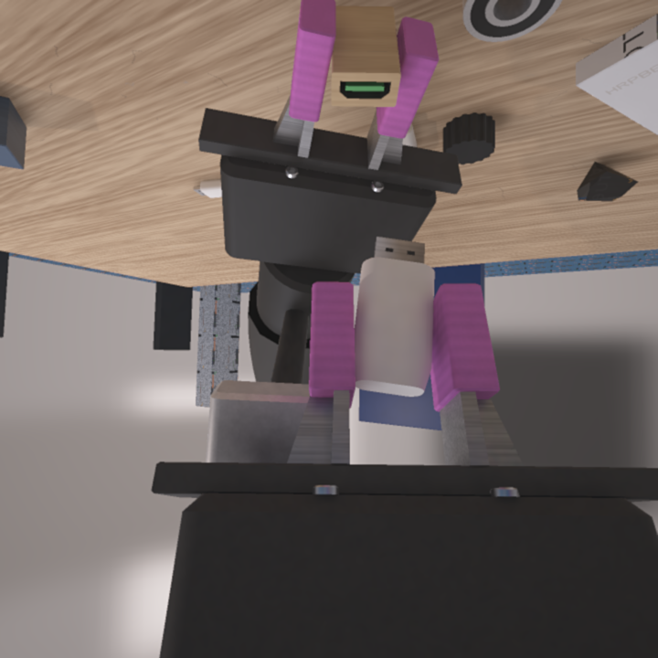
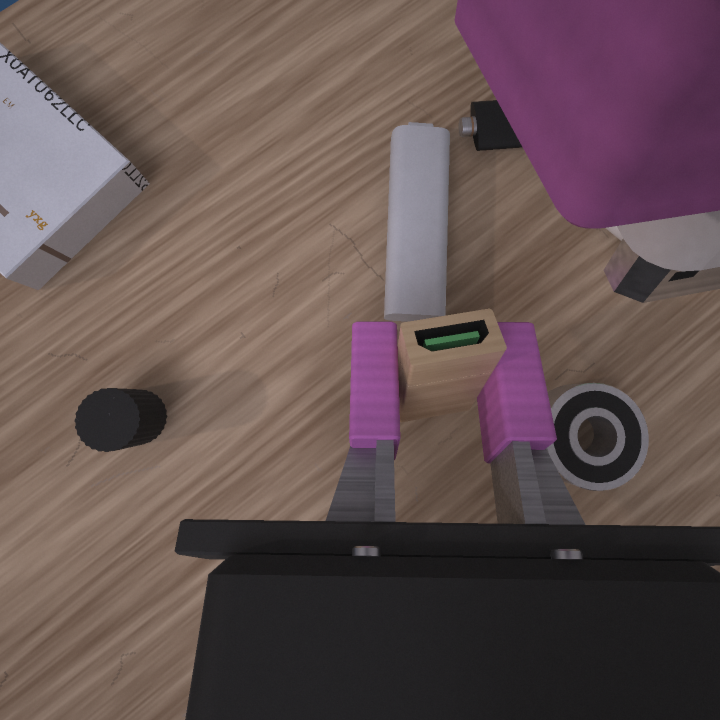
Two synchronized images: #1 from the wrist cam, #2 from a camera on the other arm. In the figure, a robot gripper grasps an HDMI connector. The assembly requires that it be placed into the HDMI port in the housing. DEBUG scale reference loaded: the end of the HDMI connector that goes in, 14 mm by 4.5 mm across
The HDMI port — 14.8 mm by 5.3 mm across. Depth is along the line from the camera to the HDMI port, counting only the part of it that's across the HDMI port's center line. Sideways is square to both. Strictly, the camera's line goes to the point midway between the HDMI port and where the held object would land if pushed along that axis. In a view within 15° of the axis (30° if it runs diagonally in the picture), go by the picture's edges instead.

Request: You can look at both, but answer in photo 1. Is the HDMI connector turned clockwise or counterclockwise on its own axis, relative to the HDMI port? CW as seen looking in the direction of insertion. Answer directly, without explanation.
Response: clockwise
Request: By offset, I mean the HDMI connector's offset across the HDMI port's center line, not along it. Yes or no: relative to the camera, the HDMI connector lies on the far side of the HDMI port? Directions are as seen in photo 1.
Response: Yes
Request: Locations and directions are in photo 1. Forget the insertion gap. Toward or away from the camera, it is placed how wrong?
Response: Too far away from the camera
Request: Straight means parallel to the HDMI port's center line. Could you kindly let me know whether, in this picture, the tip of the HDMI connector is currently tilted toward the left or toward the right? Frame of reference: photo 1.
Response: The tip is tilted toward the right.
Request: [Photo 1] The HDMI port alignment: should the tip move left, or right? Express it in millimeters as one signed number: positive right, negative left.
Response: -7.1
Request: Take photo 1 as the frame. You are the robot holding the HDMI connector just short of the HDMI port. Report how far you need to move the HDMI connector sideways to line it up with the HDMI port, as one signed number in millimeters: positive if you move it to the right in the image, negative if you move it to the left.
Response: -7.1 mm
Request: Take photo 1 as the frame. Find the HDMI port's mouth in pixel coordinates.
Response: (364, 90)
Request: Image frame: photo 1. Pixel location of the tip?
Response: (399, 244)
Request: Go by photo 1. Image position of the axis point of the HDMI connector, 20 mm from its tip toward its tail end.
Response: (394, 303)
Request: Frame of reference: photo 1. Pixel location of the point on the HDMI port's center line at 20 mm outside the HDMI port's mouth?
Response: (366, 138)
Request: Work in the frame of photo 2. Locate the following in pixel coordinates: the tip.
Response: (682, 276)
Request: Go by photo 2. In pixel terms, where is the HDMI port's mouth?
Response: (452, 336)
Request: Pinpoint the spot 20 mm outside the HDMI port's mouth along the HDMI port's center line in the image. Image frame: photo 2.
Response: (475, 273)
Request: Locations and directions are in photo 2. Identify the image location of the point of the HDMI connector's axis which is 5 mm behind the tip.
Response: (712, 242)
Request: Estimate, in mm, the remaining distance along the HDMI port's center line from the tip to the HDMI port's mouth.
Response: 40.6 mm
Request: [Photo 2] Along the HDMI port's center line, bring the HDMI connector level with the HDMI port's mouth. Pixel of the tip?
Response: (537, 415)
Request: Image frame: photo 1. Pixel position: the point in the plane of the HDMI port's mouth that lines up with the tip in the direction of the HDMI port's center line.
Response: (391, 146)
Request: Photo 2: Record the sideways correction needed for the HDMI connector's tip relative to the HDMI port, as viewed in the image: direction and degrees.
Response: Left, 5°
